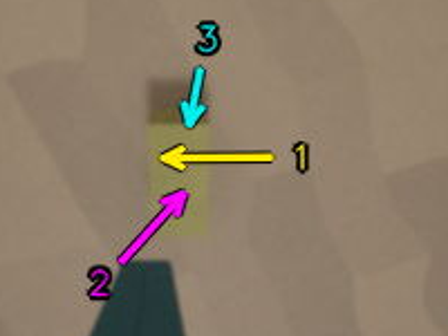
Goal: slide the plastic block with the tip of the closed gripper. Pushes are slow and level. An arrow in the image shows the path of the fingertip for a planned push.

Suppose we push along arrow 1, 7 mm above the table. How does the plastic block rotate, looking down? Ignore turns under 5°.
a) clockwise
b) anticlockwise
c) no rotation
b
